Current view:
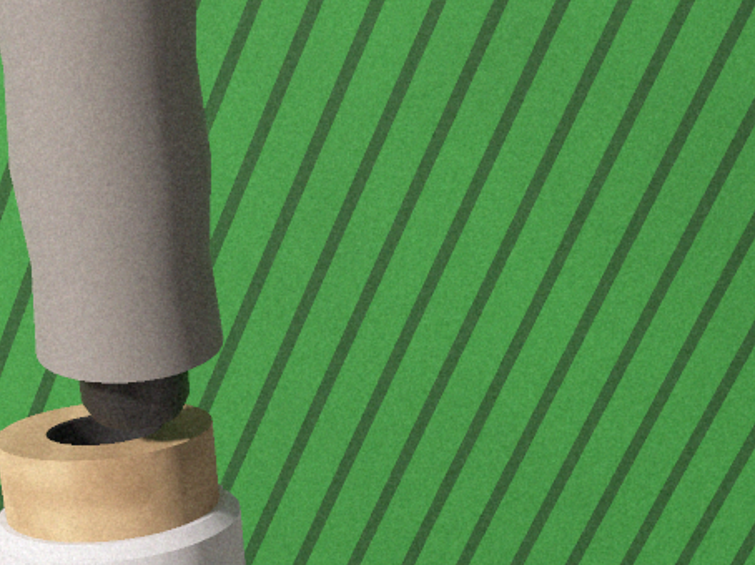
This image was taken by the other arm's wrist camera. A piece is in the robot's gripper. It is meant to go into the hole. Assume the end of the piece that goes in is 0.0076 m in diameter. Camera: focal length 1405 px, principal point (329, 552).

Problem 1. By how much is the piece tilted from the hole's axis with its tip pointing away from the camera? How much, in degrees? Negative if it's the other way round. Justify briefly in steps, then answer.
If it were straight, the piece would be seen about 75° from end-on
It's seen about 65° from end-on
Its rear end leans 75 - 65 = 10° nearer to the camera, so its tip points further from the camera
=> 10
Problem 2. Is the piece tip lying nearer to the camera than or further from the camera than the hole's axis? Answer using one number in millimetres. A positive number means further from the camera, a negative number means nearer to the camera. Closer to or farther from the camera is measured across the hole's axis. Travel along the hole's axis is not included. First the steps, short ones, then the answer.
Tip at (137, 409), hole at (104, 428)
Gap along the axis ≈ 2.2 mm
Pushed straight in, it lands at (140, 439)
Its miss has a component of 15.0 px nearer to the camera
Scale that way ≈ 3.71 px/mm
Offset = 15.0 / 3.71 = 4.0 mm
=> -4.0
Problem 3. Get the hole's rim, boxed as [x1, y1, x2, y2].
[48, 413, 160, 444]
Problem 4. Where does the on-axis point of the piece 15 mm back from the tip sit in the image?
(115, 200)
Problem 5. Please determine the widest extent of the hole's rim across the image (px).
113
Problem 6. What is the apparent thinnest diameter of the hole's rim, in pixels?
29
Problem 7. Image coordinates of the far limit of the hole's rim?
(103, 414)
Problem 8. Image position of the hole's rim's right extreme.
(160, 422)
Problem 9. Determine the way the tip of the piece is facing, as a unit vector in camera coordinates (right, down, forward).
[0.02, 0.85, 0.52]
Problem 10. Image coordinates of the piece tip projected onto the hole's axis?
(101, 398)
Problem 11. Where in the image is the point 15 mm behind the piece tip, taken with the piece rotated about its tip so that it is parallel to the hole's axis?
(113, 191)
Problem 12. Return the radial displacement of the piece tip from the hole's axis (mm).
4.7
